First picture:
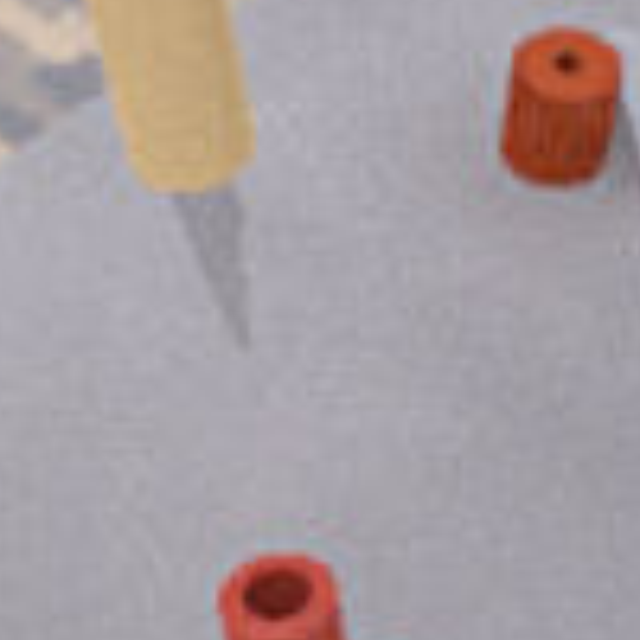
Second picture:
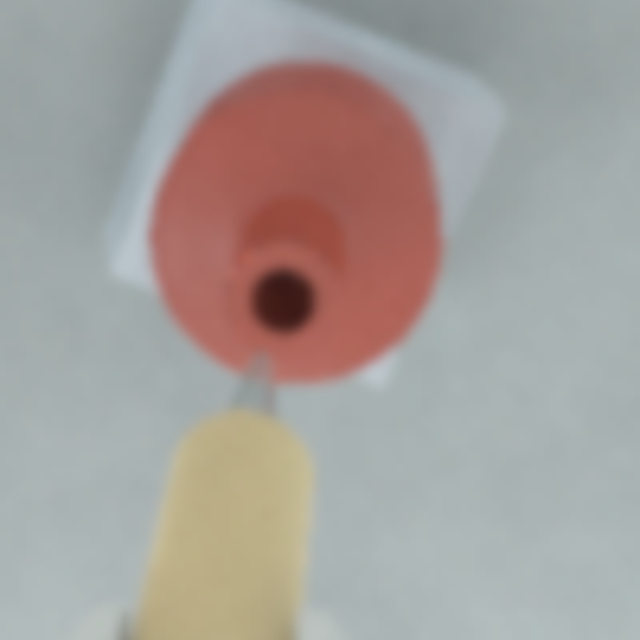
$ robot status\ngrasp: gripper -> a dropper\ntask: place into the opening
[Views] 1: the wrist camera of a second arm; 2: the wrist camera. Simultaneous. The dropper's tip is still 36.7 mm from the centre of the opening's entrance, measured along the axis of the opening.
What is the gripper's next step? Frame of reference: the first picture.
Swing the dropper's back end 3 degrees right and 5 degrees away from the camera, pivoting on its tip. Shift the dropper 1.2 mm left and 3.0 mm toward the camera. Then guide it straight in.

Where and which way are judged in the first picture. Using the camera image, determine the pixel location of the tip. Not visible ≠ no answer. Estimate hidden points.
(242, 345)

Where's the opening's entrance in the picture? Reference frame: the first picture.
(277, 593)

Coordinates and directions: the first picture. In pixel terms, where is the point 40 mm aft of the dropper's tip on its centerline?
(172, 64)

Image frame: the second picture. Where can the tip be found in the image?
(261, 357)

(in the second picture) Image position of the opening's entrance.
(283, 301)

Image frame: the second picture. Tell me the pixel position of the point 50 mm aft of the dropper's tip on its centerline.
(225, 581)

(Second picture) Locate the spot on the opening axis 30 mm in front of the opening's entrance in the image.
(269, 368)

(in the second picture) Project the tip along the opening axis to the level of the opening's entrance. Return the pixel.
(280, 276)

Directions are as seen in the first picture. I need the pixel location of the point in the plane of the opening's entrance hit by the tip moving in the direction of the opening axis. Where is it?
(283, 574)
